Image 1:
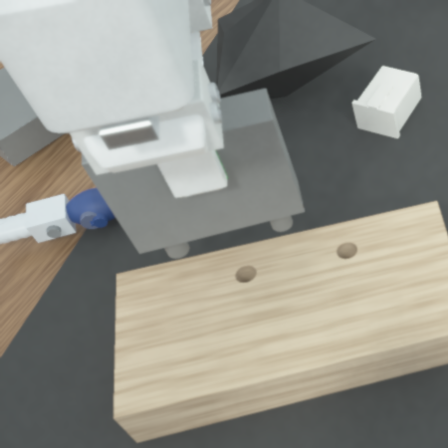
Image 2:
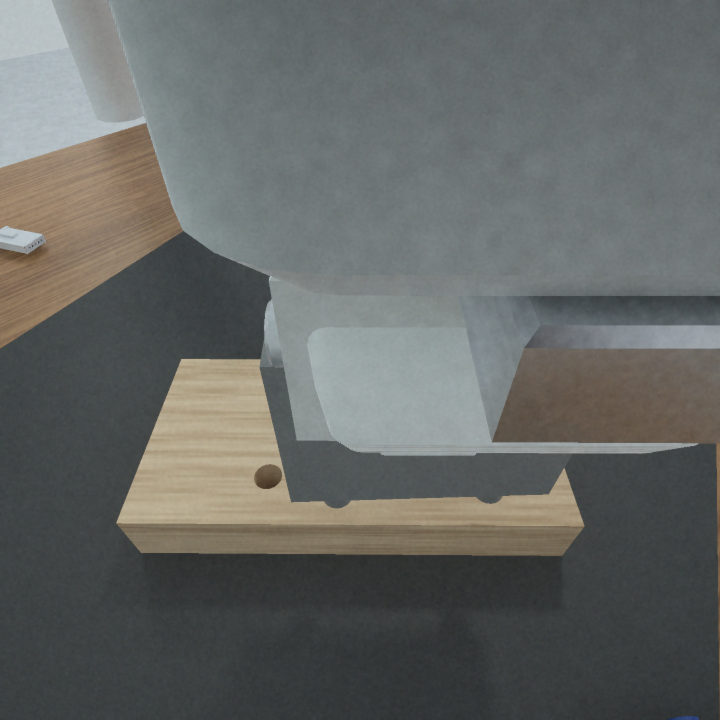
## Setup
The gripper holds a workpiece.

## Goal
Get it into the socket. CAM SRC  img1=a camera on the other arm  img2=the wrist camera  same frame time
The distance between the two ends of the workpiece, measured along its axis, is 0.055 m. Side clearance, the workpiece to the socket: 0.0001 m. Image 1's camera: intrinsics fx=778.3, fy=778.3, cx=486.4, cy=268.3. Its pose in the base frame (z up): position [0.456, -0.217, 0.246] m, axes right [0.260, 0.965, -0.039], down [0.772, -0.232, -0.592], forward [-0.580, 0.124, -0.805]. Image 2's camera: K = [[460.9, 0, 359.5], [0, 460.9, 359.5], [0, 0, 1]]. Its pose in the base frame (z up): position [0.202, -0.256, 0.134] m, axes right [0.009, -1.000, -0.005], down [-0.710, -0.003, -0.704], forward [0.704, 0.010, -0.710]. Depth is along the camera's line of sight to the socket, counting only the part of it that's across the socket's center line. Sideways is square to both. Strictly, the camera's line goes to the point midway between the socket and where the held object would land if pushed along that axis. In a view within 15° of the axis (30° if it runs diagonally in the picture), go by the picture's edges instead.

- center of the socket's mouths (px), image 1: [296, 262]
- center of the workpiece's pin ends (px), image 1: [231, 237]
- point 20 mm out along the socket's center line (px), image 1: [283, 227]
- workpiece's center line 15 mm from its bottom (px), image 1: [218, 210]
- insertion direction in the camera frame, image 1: [0.04, 0.59, 0.81]
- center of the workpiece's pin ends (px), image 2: [412, 492]
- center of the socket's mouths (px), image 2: [334, 476]
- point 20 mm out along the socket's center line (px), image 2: [331, 434]
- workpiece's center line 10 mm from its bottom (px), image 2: [415, 471]
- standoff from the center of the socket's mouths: 9.7 mm
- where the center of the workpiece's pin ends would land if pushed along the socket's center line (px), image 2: [409, 511]
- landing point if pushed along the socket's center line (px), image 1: [239, 254]
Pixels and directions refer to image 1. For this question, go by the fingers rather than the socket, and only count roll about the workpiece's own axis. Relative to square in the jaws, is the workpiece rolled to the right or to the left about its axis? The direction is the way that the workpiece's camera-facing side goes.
right
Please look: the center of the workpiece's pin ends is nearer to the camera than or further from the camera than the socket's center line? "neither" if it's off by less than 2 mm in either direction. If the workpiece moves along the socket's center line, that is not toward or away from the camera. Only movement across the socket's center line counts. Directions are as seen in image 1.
further
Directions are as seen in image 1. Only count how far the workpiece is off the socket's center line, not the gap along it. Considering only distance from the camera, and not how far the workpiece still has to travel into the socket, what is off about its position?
It is too far from the camera
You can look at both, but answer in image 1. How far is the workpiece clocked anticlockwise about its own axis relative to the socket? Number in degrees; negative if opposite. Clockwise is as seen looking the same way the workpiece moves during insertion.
+2
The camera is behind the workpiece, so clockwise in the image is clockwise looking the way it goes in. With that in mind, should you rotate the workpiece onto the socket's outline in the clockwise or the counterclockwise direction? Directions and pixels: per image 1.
Rotate it in the clockwise direction.
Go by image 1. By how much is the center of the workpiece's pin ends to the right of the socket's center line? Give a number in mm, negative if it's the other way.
-17.7
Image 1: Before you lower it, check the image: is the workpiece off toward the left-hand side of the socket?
Yes
